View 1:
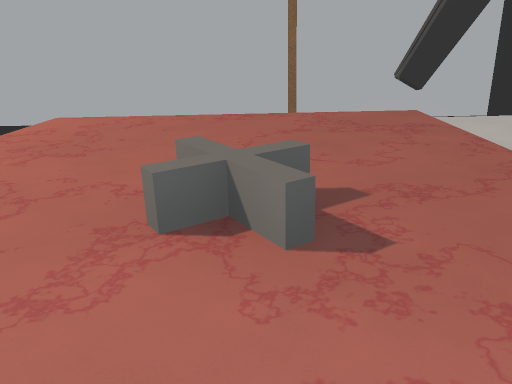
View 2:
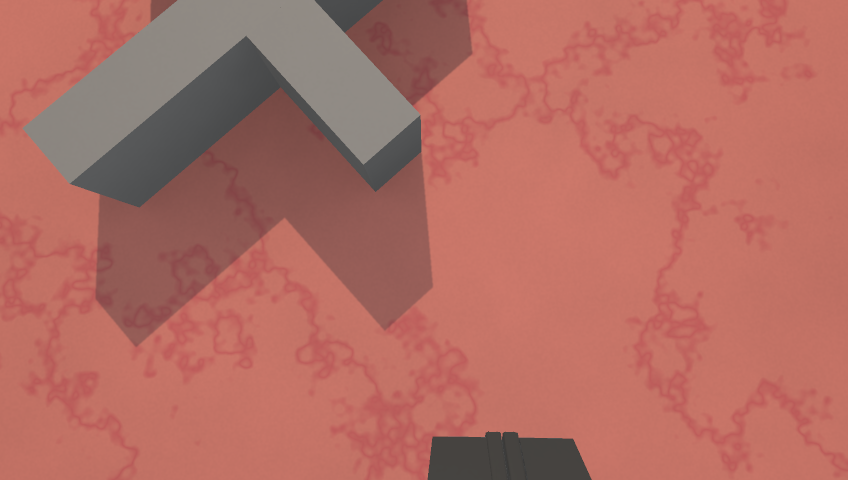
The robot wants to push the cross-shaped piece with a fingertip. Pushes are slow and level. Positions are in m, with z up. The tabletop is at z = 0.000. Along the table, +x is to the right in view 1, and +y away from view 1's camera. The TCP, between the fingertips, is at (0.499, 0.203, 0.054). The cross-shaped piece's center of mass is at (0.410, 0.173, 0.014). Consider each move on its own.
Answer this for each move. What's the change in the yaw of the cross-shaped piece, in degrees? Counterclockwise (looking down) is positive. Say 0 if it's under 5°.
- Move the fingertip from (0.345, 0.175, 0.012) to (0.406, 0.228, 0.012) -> -44
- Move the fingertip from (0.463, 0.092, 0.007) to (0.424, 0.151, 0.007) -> 0
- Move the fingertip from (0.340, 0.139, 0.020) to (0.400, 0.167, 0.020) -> 0
